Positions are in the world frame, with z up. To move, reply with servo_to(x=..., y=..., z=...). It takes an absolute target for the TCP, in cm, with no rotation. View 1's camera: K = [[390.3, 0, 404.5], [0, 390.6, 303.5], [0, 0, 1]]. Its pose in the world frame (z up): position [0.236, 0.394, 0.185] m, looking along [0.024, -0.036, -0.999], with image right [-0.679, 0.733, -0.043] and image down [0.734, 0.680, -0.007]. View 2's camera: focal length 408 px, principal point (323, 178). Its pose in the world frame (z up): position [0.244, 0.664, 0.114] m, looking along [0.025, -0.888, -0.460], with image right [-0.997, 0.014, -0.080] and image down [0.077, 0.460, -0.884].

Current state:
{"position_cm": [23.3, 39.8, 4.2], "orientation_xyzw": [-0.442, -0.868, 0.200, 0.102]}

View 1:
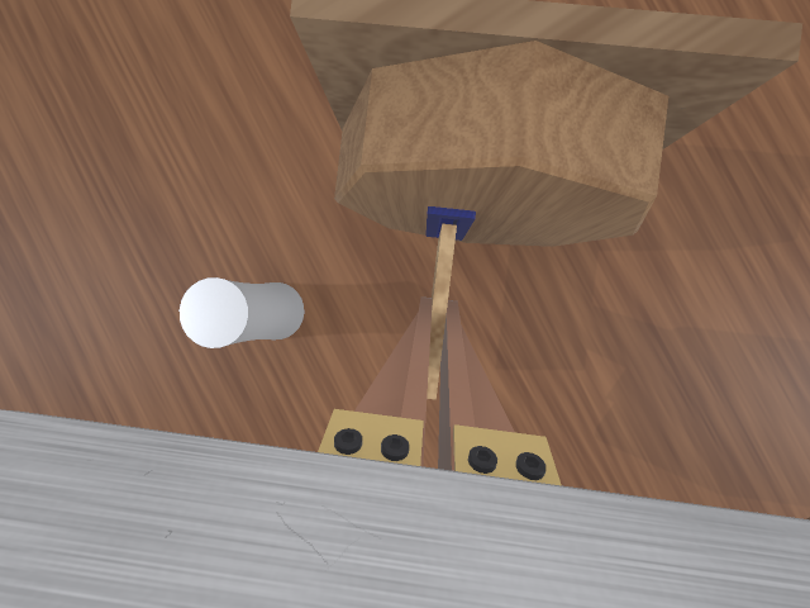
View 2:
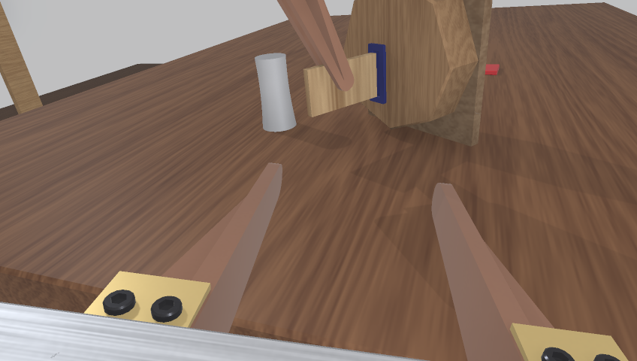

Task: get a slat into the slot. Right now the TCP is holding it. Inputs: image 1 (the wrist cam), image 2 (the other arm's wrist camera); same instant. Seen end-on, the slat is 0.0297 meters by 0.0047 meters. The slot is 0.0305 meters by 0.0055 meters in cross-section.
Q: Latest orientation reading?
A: [-0.442, -0.868, 0.200, 0.102]
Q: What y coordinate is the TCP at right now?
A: 39.8 cm
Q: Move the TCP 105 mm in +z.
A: servo_to(x=23.3, y=39.8, z=14.7)
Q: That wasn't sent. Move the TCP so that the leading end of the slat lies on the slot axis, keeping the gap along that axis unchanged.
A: servo_to(x=23.3, y=39.8, z=4.2)
